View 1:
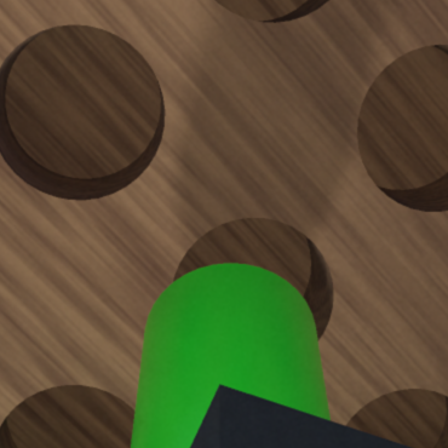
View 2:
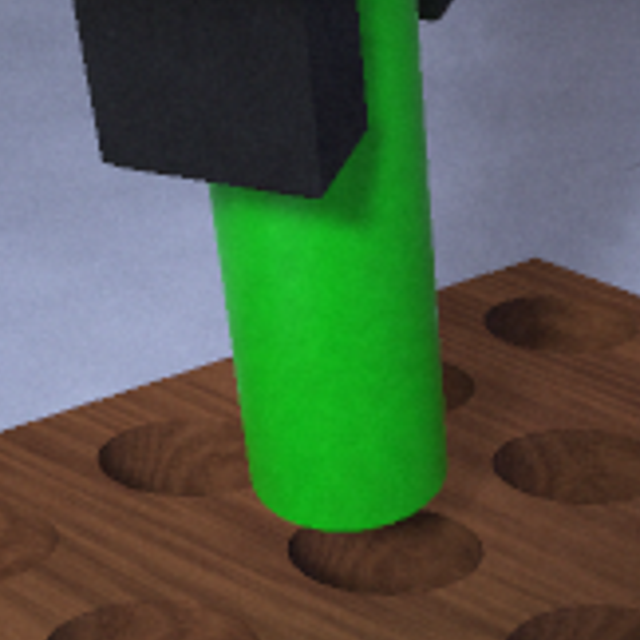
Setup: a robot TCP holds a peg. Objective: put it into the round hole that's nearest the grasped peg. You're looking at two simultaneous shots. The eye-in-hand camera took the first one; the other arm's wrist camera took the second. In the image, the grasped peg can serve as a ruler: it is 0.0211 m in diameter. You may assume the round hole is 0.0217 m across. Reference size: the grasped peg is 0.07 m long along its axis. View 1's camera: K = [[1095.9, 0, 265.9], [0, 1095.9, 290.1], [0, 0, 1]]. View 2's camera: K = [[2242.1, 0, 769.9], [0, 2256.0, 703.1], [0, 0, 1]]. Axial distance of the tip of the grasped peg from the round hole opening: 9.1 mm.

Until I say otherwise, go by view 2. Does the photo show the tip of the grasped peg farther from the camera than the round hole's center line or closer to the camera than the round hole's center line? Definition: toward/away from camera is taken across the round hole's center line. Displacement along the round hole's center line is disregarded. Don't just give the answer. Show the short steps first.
View 2: leading end at x=351, y=481, round hole at x=386, y=549
View 1: leading end at x=230, y=332, round hole at x=253, y=298
Let g be the gap along the axis, d the offset away from view 2's camera, and s the offset to the right in view 2
s ≈ -3.8 mm
In view 2 it looks 7.2 mm out along the axis: 0.89 g + 0.46 d = 7.2
In view 1 it looks 2.7 mm out along the axis: 0.27 g - 0.88 d + 0.4 s = 2.7
Solving: g = 9.1 mm, d = -2.0 mm
Final answer: Closer

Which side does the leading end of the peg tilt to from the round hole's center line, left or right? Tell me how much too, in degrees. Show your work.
Leading end at x=351, y=481
30 mm back along its center line: x=326, y=244
If it were straight, that would be at x=348, y=213
The difference has a component of 21.8 px left
At about 10.12 px/mm, that's 21.8 / 10.12 = 2.2 mm
Its back end leans asin(2.2 / 30) = 4° that way, so its leading end points right
Final answer: 4° right

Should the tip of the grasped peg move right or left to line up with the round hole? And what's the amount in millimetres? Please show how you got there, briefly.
Leading end at x=351, y=481, round hole at x=386, y=549
Gap along the axis ≈ 9.1 mm
Pushed straight in, it lands at x=351, y=557
Its miss has a component of 34.4 px left
Scale that way ≈ 9.13 px/mm
Offset = 34.4 / 9.13 = 3.8 mm
Final answer: 3.8 mm right

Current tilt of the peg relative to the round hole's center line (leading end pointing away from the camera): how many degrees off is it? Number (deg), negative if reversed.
13
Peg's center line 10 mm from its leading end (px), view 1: x=231, y=375
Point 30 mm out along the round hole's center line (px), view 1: x=284, y=369
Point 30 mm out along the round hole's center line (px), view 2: x=385, y=292
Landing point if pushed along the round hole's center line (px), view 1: x=224, y=312

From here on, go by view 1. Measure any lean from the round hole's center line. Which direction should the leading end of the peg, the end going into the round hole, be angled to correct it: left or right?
left

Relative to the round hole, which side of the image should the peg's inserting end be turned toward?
Left
